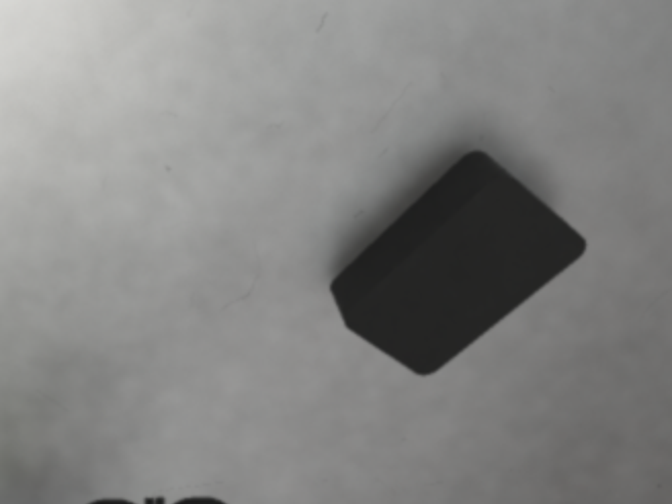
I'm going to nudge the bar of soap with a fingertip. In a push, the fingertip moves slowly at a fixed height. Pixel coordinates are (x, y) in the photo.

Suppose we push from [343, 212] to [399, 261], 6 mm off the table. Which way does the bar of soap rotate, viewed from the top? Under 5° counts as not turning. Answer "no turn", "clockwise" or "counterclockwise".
counterclockwise
